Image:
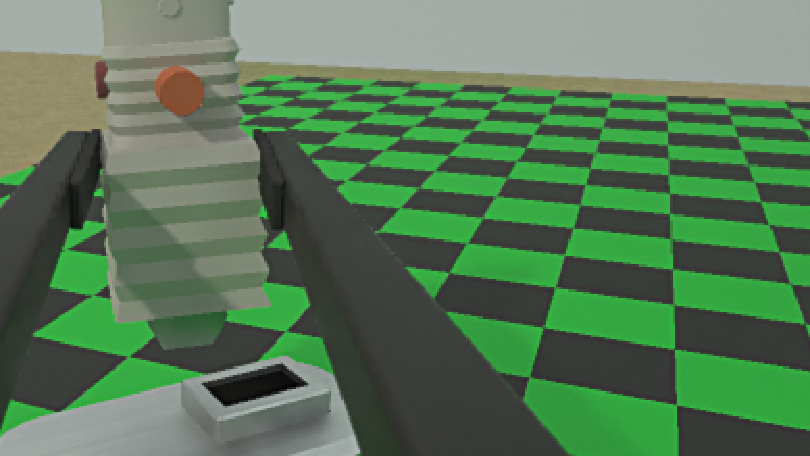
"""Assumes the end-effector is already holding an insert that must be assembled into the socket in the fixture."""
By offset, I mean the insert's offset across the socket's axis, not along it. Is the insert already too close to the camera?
Yes
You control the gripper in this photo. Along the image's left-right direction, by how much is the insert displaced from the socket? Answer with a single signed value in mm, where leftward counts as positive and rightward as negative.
+10.3 mm
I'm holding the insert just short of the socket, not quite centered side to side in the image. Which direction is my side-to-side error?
Leftward.
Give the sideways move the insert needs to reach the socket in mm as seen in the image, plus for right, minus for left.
+10.3 mm
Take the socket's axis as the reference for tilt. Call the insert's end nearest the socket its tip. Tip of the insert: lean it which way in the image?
Left
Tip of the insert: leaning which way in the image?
Right
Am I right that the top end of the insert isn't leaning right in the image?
Yes
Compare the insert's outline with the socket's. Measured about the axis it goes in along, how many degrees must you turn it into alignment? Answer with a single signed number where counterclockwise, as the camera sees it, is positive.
+17 degrees
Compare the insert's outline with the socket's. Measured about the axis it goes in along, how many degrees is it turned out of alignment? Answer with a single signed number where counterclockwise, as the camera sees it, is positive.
-17 degrees
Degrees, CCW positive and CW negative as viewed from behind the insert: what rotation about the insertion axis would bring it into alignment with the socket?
17°
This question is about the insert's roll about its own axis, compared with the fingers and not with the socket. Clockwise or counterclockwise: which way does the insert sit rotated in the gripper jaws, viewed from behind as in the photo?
Counterclockwise
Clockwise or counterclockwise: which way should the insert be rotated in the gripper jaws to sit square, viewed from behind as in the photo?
Clockwise
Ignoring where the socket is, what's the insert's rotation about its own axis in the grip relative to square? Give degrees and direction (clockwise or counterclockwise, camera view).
7° counterclockwise
